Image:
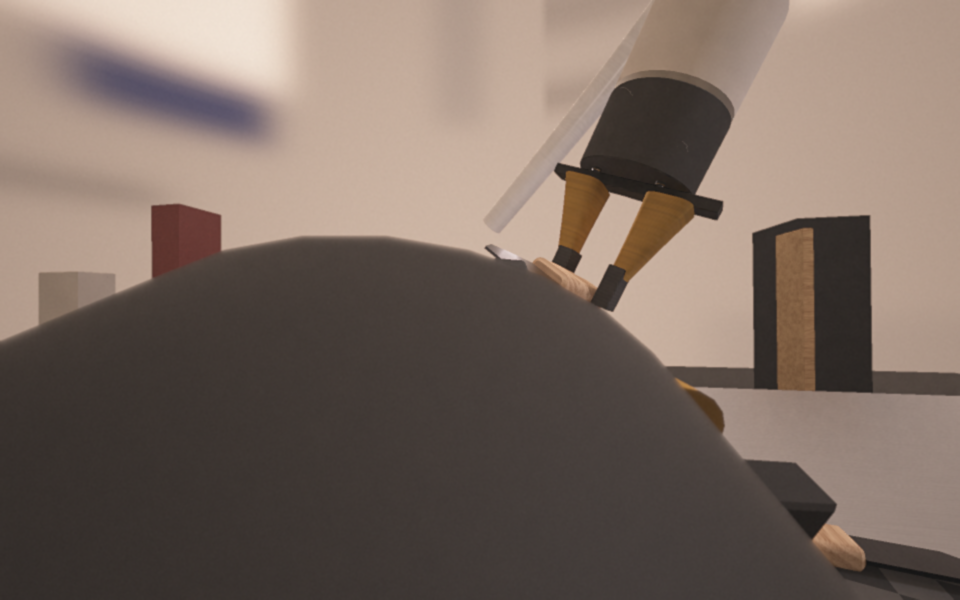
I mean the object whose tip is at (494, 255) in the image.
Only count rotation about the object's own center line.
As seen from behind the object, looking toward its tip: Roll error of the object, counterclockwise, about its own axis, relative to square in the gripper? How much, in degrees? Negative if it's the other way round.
+12.6
